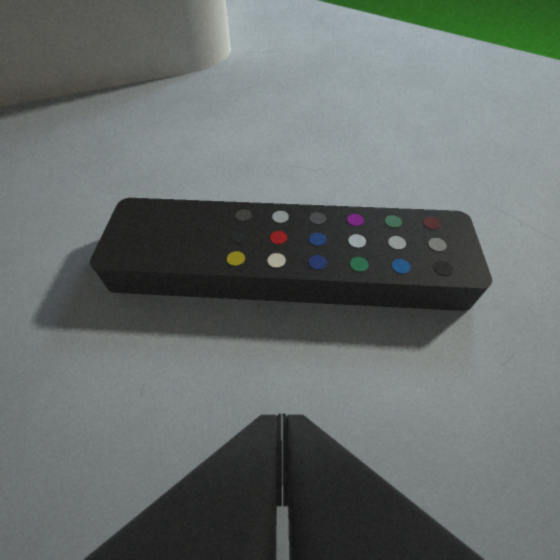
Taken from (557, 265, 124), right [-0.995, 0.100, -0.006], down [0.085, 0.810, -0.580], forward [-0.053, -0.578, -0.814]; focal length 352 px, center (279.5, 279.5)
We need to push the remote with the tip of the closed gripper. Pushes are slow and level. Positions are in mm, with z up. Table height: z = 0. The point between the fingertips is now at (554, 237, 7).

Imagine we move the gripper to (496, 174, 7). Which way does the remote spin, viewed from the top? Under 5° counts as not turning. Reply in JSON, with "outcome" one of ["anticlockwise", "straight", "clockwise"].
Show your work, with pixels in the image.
The push goes from (281, 422) to (402, 255).
In the image, it goes mostly up.
The center of mass is at (288, 251).
The push's line passes right of the center of mass.
Pushing up, right of the center of mass, turns it counterclockwise.
Answer: {"outcome": "anticlockwise"}
